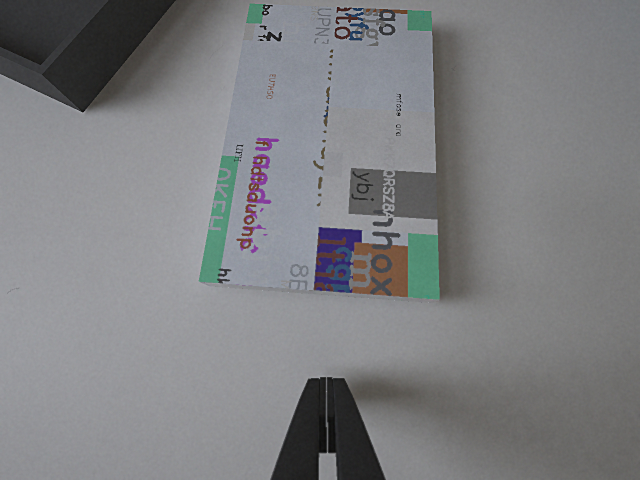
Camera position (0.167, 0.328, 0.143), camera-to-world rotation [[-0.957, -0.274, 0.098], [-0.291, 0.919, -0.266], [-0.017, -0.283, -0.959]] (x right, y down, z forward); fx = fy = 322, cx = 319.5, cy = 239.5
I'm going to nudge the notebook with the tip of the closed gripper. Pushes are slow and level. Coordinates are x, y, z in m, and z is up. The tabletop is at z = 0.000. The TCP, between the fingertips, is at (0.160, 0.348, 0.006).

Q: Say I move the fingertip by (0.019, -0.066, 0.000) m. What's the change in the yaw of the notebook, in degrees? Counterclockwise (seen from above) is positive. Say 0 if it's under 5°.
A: 0

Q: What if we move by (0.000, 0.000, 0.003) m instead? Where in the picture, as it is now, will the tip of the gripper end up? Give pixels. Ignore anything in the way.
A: (326, 393)

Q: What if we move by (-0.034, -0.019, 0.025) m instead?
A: (445, 378)
